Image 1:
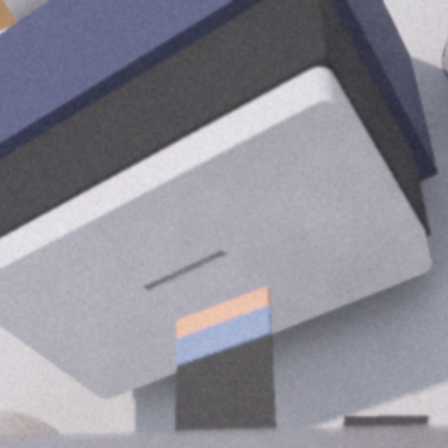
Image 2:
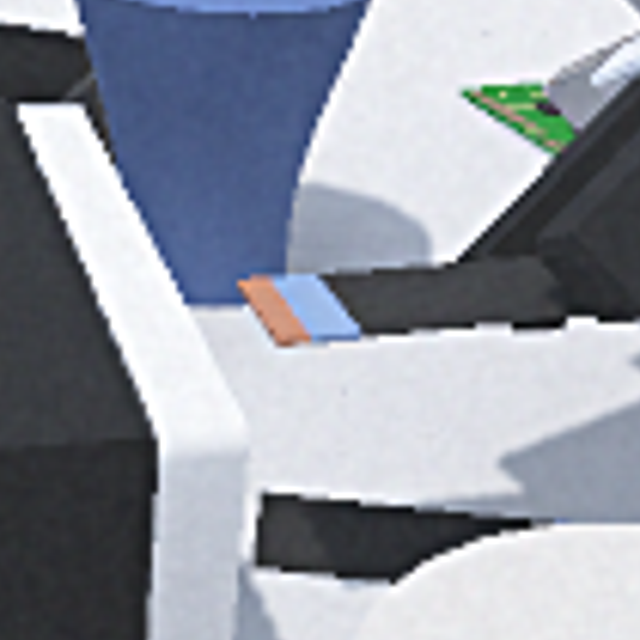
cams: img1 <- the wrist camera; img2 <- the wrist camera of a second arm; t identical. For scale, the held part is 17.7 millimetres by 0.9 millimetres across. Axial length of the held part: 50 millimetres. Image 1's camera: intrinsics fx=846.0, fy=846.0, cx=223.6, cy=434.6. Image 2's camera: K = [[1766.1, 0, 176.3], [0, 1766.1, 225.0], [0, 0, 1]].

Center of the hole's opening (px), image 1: (184, 271)
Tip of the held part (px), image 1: (222, 305)
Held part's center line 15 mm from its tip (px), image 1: (223, 375)
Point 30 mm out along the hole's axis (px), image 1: (185, 402)
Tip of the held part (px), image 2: (256, 312)
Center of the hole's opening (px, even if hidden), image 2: (138, 399)
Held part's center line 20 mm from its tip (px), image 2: (417, 297)
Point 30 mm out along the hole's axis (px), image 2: (394, 381)
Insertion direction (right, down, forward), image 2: [-0.97, 0.05, -0.24]
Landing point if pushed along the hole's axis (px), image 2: (120, 320)
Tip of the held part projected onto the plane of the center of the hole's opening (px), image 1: (219, 235)
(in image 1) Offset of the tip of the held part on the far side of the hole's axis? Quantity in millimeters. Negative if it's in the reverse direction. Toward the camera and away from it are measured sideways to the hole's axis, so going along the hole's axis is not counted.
-9.3
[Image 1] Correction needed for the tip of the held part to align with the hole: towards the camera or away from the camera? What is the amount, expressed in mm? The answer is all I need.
9.3 mm away
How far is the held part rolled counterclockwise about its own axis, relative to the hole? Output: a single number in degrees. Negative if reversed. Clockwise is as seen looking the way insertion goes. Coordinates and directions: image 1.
-3
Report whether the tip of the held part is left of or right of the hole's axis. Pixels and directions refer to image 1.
Right
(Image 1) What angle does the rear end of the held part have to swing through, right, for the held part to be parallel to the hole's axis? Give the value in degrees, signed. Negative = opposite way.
1
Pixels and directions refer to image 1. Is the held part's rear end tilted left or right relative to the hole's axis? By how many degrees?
1° left
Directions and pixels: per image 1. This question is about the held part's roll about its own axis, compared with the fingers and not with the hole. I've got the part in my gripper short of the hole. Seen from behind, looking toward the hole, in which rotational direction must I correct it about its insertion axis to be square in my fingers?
Clockwise
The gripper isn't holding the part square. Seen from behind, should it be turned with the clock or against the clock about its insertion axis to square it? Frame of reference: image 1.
It should be turned with the clock.
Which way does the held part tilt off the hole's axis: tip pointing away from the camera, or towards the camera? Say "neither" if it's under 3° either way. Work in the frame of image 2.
neither
